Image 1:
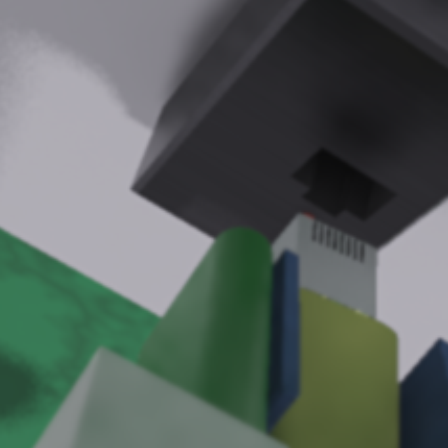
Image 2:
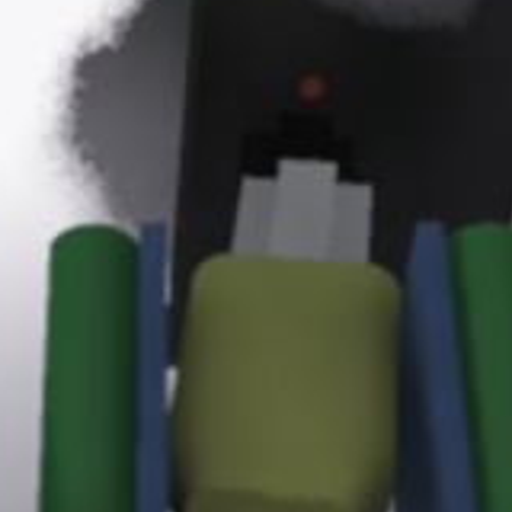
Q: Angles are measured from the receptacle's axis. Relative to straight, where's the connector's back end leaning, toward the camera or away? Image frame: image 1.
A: It's leaning toward the camera.

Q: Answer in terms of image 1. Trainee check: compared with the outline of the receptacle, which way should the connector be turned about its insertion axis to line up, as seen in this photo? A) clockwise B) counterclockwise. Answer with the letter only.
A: A

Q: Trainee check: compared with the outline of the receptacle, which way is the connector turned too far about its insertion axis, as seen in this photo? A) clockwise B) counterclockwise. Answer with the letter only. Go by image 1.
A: B

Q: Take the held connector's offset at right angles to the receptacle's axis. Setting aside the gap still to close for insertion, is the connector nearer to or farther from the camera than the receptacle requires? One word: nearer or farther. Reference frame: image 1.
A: farther

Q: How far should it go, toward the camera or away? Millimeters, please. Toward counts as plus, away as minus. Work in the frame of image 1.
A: +0.7 mm

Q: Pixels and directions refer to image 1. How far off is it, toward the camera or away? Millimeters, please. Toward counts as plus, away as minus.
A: -0.7 mm

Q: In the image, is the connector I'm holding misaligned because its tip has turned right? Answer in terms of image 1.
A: No

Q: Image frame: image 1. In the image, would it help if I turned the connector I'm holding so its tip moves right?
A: Yes

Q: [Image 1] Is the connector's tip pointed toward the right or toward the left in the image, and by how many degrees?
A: Toward the left, 8°
